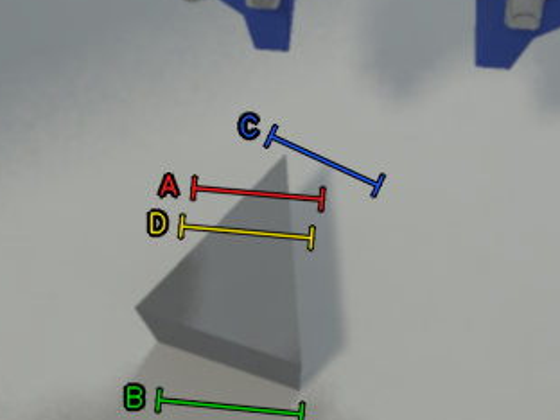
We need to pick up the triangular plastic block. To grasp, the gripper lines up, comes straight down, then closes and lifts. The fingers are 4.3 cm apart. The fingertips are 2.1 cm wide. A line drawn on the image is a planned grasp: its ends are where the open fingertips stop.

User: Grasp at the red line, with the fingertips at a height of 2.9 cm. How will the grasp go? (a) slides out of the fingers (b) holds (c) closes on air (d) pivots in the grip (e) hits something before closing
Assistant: b
